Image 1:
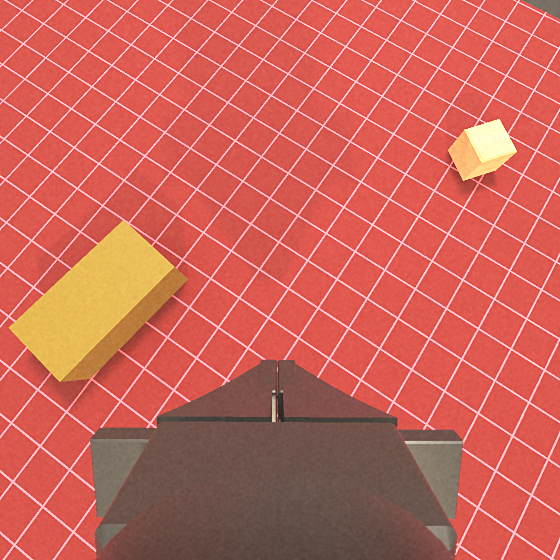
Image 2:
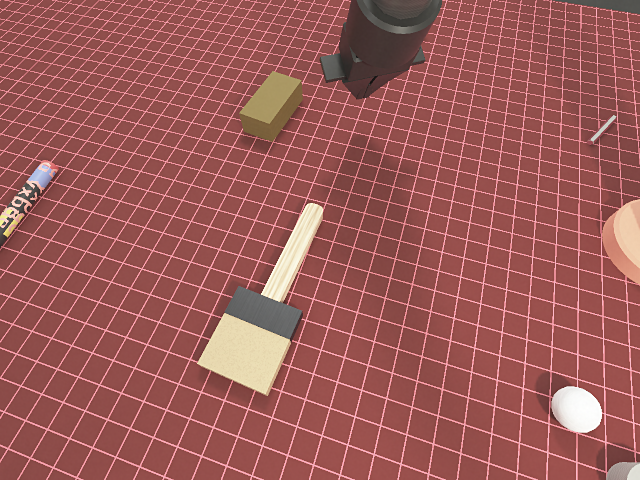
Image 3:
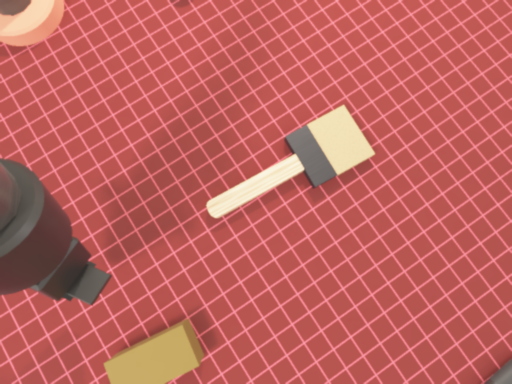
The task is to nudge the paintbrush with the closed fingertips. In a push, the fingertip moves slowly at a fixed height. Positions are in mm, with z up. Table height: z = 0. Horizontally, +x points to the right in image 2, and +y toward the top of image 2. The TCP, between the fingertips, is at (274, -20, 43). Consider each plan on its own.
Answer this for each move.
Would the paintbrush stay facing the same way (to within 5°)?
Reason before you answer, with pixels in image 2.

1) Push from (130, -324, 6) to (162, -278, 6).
Center of mass: (268, 305)
Path: (189, 407) to (237, 346)
The line of the push goes through the center of mass.
That leaves almost no lever to turn it.
Answer: Yes

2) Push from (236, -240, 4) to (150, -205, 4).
Center of mass: (268, 305)
Path: (326, 303) to (232, 267)
Looking along the push, its line passes 22 mm right of the center of mass.
Pushing on the right turns it counterclockwise.
Answer: No

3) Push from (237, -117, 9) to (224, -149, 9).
Center of mass: (268, 305)
Path: (326, 185) to (313, 212)
The line of the push goes through the center of mass.
That leaves almost no lever to turn it.
Answer: Yes

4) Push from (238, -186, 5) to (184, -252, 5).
Center of mass: (268, 305)
Path: (328, 247) to (266, 316)
Looking along the push, its line passes 5 mm left of the center of mass.
The fingertip meets that side 73° from head-on, so it slides along it, and the force ends up near the center of mass.
Answer: Yes

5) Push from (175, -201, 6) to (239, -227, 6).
Center of mass: (268, 305)
Path: (259, 262) to (329, 288)
Looking along the push, its line passes 35 mm left of the center of mass.
Pushing on the left turns it clockwise.
Answer: No

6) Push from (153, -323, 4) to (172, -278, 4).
Center of mass: (268, 305)
Path: (220, 405) to (248, 347)
The line of the push goes through the center of mass.
That leaves almost no lever to turn it.
Answer: Yes

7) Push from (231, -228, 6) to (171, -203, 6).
Center of mass: (268, 305)
Path: (320, 289) to (254, 264)
Looking along the push, its line passes 31 mm right of the center of mass.
Pushing on the right turns it counterclockwise.
Answer: No

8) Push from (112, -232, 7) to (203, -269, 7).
Center of mass: (268, 305)
Path: (185, 294) to (287, 336)
Looking along the push, its line passes 18 mm right of the center of mass.
Pushing on the right turns it counterclockwise.
Answer: No
